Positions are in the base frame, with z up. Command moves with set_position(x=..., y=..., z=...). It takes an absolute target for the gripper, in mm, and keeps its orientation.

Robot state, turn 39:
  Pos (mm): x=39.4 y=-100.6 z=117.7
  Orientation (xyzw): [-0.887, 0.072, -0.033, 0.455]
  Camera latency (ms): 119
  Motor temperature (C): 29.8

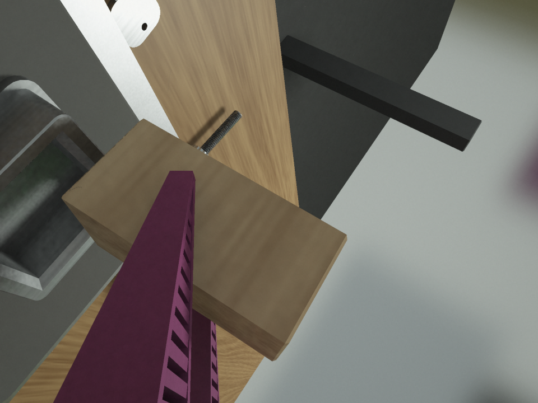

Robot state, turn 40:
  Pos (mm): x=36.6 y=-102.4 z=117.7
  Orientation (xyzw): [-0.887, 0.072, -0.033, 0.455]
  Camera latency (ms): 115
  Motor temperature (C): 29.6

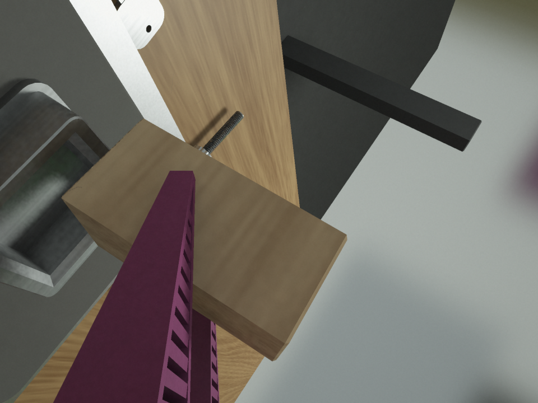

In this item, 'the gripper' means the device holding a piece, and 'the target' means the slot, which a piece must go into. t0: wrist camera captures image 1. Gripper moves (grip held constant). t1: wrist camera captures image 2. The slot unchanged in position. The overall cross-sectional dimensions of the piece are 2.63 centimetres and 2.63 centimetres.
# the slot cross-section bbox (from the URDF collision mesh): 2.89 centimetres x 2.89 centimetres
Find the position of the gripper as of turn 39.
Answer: x=39.4 y=-100.6 z=117.7
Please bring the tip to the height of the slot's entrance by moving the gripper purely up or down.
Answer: set_position(x=36.6, y=-102.4, z=112.8)
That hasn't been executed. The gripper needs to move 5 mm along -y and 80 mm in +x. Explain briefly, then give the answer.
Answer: Now at x=36.6 y=-102.4 z=117.7
Move by x=80.0 y=-5.0 z=0.0
x: 36.6 + 80.0 = 116.6
y: -102.4 - 5.0 = -107.4
z: 117.7 + 0.0 = 117.7
So: set_position(x=116.6, y=-107.4, z=117.7)
